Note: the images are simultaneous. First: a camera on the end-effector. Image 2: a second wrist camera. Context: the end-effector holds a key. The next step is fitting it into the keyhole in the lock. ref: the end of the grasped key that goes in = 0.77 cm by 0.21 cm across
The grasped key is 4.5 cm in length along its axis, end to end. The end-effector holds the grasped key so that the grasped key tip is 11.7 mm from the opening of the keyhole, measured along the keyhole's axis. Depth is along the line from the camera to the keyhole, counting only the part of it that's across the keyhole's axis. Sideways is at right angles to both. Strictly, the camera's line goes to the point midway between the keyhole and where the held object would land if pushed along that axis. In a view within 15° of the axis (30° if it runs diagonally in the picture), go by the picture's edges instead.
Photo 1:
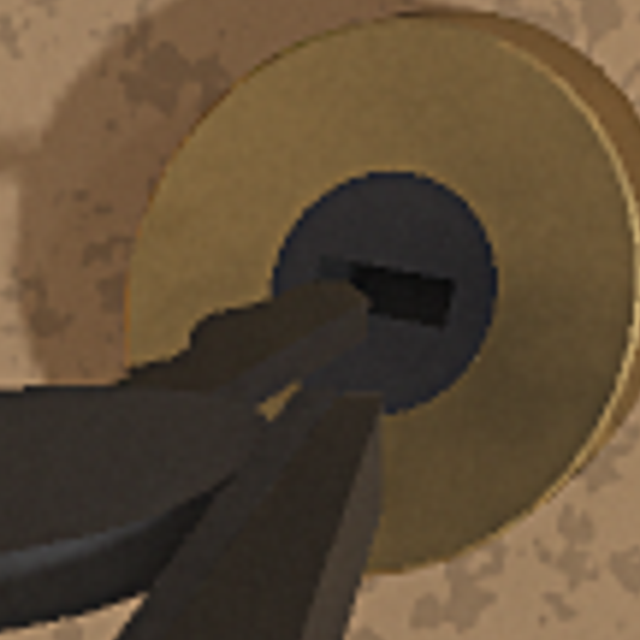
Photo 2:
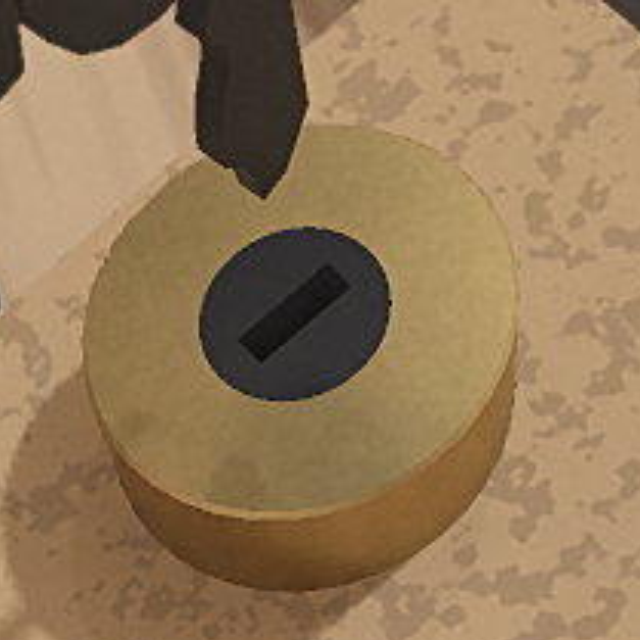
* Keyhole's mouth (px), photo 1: (383, 291)
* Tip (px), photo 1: (328, 301)
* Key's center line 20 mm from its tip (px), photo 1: (139, 410)
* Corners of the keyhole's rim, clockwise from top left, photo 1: (321, 254), (456, 281), (445, 329), (310, 302)
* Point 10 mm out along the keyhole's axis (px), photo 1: (331, 318)
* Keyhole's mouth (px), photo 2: (293, 313)
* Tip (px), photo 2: (263, 176)
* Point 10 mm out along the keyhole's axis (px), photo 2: (277, 208)
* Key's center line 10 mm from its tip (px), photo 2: (238, 73)
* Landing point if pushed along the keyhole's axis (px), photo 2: (283, 303)
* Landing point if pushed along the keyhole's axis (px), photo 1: (388, 271)

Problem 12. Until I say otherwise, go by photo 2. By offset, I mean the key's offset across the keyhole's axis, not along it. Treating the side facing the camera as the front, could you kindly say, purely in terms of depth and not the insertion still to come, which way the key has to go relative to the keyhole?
Toward the front

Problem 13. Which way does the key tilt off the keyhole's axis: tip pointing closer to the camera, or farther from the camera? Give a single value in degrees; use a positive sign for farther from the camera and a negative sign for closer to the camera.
11

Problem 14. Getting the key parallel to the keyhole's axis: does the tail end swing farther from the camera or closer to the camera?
Farther

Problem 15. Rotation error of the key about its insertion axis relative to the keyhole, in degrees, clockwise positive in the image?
-10

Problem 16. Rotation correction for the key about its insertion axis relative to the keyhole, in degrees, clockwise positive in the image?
+10

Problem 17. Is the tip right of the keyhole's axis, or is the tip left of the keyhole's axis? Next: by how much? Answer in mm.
1 mm left

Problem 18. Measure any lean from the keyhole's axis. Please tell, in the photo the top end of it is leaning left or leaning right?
left

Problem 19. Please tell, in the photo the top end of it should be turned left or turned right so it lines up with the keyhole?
right
